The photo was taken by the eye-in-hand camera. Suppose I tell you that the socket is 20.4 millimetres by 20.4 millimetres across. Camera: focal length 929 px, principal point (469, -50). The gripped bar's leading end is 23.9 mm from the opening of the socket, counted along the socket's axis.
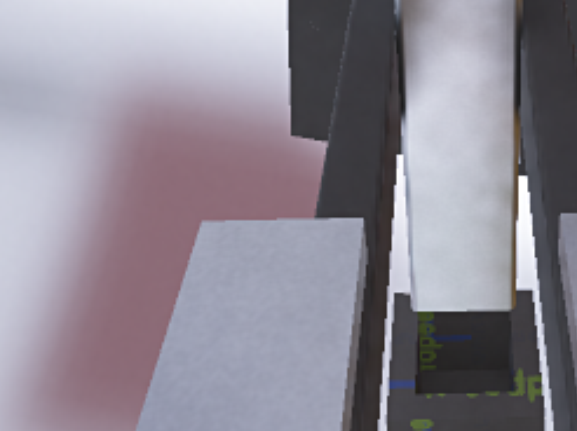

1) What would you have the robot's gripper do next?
It's lined up and straight, so slide it straight in.
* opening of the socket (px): (464, 350)
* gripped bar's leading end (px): (463, 269)
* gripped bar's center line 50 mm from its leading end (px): (459, 64)
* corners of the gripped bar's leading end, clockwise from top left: (414, 233), (510, 231), (516, 309), (411, 312)
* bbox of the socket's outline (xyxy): [415, 309, 515, 394]
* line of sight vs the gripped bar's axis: 42 degrees
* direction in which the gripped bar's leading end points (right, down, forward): [0.01, 0.88, 0.48]
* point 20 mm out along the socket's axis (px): (463, 283)
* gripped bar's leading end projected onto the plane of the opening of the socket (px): (464, 350)
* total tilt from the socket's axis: 0 degrees
